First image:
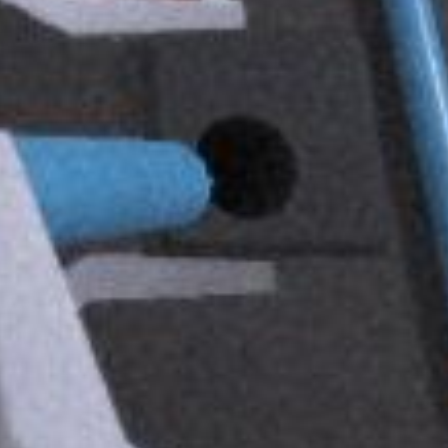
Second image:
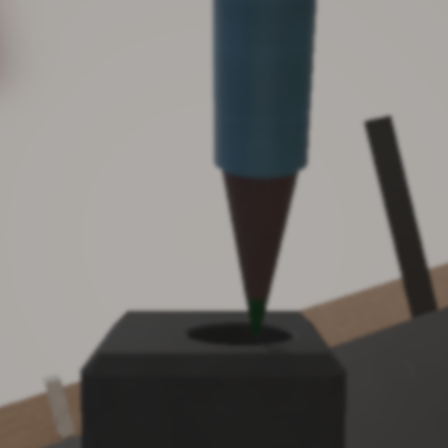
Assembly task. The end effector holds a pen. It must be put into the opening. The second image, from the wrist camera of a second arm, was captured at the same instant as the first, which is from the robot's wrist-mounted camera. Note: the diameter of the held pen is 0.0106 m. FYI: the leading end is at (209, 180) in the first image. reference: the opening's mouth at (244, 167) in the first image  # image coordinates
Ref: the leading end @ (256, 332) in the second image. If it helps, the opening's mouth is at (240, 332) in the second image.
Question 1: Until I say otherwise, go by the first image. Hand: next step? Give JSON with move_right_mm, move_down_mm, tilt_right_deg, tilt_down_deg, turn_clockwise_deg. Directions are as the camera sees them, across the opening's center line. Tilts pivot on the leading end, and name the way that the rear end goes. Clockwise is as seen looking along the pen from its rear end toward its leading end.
{"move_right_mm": 5.4, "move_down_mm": -1.8, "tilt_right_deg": 22, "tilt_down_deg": 0, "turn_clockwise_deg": 0}
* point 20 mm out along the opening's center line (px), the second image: (240, 183)
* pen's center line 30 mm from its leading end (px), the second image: (261, 98)
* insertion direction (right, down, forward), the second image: [0.00, 1.00, 0.07]
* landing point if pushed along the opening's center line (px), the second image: (256, 341)
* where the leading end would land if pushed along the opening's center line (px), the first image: (208, 180)
